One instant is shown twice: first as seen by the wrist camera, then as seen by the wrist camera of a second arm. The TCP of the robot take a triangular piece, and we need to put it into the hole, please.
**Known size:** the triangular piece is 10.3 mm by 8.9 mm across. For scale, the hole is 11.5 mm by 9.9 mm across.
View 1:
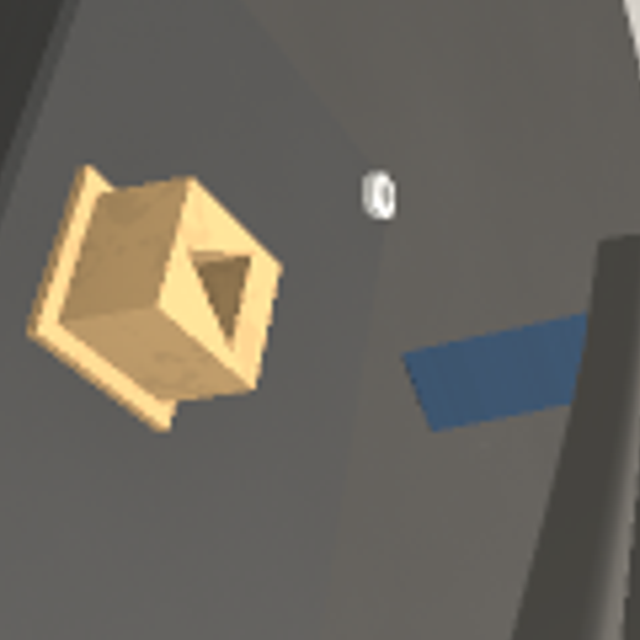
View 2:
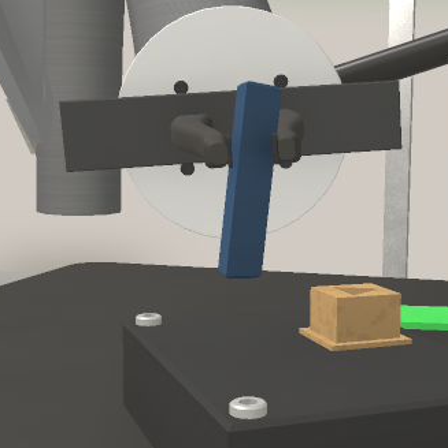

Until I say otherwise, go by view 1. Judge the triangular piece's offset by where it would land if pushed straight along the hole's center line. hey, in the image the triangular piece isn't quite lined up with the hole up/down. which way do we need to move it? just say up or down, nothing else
up
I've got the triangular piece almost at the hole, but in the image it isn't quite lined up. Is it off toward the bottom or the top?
bottom
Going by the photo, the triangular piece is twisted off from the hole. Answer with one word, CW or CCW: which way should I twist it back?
CCW
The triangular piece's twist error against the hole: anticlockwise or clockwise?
The twist error is clockwise.
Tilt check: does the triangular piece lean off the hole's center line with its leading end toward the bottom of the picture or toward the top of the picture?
down
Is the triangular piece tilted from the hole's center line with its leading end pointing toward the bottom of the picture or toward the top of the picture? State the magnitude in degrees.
3° down
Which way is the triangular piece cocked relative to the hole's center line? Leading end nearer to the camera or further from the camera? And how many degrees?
5° further
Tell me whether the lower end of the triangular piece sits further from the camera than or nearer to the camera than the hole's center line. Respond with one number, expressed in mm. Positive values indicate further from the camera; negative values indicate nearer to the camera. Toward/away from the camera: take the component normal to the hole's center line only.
29.2
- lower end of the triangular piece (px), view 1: [423, 383]
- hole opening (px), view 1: [223, 284]
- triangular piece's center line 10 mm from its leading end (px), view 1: [498, 367]
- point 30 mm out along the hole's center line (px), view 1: [507, 236]
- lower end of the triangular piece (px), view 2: [234, 276]
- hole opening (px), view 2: [355, 290]
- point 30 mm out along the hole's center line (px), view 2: [358, 164]
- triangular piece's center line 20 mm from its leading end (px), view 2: [244, 185]
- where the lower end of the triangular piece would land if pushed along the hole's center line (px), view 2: [234, 302]
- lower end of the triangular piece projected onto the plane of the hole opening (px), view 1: [379, 389]
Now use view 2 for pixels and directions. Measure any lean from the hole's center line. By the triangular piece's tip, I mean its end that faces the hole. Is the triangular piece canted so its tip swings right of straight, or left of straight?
Left
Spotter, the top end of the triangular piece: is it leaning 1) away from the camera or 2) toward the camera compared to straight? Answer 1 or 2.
1
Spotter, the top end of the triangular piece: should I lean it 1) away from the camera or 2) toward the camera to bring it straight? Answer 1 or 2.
2
